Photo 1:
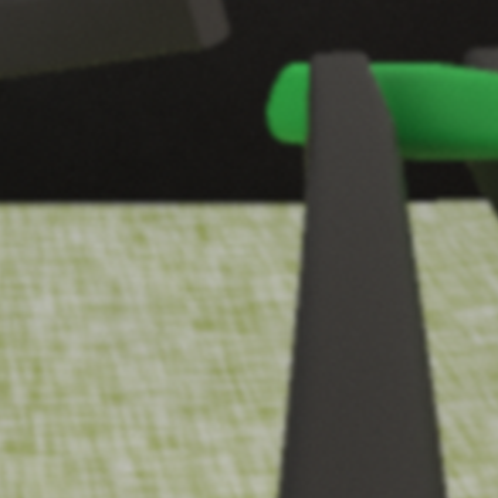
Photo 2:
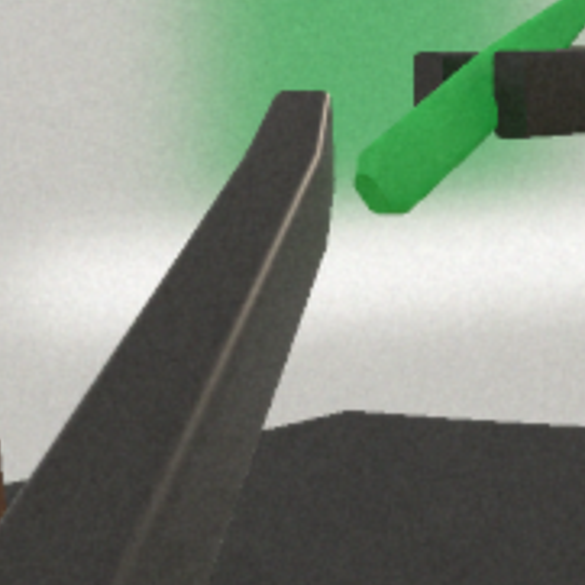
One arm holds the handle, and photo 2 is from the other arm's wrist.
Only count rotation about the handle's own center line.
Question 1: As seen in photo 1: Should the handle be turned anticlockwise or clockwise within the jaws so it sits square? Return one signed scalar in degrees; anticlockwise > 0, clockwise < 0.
19

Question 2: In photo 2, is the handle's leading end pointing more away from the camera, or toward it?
Toward

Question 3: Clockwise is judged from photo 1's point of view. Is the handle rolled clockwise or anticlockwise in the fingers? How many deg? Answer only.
Clockwise, 19°
